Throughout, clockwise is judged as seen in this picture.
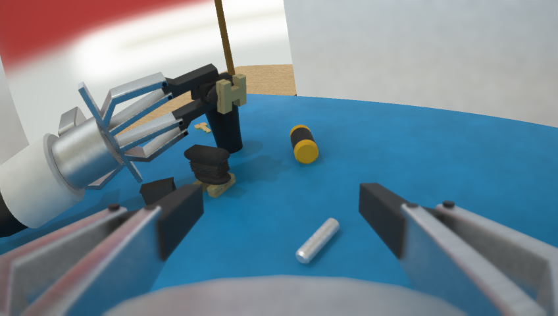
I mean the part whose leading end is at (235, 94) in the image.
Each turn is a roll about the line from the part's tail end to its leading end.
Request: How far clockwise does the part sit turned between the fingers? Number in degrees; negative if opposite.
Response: 16
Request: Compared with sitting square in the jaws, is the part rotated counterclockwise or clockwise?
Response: Clockwise
